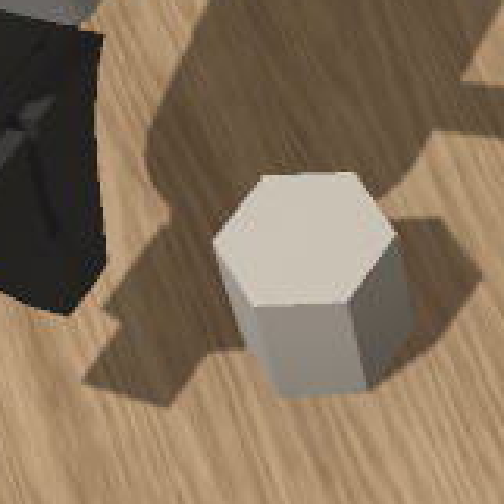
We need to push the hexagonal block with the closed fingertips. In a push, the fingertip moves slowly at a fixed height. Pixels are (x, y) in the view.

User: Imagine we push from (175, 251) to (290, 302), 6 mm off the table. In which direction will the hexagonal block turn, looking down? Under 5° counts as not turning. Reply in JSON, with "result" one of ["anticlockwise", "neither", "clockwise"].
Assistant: {"result": "neither"}
